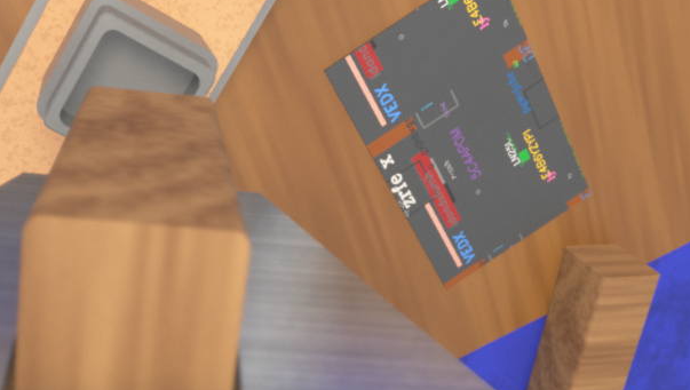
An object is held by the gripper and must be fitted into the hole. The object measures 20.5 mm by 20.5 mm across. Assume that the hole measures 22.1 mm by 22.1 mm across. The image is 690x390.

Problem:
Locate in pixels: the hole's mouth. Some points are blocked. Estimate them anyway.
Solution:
[130, 99]
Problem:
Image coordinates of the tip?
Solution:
[146, 152]
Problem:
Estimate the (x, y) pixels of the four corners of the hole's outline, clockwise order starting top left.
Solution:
[108, 25], [204, 78], [151, 168], [55, 120]
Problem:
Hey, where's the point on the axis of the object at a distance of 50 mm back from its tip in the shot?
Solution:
[134, 281]
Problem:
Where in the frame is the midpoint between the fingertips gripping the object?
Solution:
[142, 196]
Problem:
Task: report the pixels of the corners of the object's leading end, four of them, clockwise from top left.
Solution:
[86, 85], [215, 97], [202, 217], [78, 206]
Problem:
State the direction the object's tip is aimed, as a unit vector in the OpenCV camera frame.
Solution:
[-0.07, -0.27, 0.96]
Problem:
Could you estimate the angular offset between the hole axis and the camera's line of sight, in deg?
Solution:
15°
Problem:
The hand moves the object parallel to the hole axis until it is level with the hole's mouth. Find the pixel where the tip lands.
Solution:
[135, 98]
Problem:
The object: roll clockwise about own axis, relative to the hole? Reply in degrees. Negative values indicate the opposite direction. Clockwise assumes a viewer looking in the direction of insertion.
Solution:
-24
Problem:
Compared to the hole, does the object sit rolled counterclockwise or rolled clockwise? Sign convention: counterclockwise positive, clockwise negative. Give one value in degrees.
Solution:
24
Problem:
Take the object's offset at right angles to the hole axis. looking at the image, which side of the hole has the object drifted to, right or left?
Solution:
right
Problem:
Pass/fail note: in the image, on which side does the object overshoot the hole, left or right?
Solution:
Right
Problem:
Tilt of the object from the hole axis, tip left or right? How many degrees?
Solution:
right, 5°
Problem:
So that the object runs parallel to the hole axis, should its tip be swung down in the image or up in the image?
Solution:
up
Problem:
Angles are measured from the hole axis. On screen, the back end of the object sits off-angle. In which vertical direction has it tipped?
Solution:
Up
